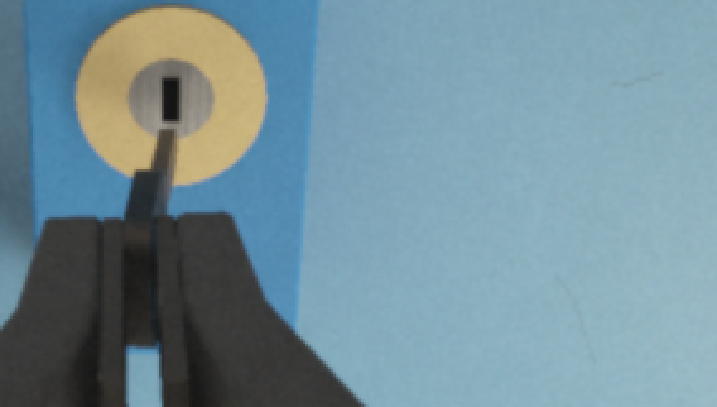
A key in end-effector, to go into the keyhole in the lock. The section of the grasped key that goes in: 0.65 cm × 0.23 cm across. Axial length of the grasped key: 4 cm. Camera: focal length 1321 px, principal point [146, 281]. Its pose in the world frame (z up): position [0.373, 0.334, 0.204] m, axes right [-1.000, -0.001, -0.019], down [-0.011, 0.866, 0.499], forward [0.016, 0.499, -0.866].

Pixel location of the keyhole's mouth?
[170, 99]
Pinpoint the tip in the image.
[169, 140]
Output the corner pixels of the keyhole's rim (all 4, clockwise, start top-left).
[161, 76], [181, 76], [180, 122], [160, 122]
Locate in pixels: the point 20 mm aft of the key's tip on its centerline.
[154, 212]
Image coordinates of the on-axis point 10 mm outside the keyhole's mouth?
[170, 127]
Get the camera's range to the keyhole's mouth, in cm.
19.2 cm
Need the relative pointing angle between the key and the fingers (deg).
9
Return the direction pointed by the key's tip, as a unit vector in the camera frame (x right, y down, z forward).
[0.11, -0.55, 0.83]
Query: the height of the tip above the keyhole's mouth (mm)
6.8
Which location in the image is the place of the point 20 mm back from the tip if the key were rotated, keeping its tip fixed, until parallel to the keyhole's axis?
[169, 203]
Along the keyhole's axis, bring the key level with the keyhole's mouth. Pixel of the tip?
[170, 121]
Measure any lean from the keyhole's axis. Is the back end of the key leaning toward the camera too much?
No
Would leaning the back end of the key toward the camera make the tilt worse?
No
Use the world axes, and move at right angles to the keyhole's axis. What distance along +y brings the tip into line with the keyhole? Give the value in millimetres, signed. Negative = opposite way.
-3.3
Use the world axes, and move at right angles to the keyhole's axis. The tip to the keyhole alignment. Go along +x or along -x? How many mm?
0.1 mm -x
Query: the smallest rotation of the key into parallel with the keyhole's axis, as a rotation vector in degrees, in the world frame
[4, -5, 0]
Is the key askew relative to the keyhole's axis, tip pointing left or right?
Right
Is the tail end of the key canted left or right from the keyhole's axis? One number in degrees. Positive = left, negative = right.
+5
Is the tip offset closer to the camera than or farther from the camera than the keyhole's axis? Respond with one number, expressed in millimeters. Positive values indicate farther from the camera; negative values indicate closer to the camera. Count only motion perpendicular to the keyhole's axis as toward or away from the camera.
+3.3
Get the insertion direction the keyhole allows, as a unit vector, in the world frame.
[0.00, 0.00, -1.00]
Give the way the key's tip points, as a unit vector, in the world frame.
[-0.09, -0.07, -0.99]
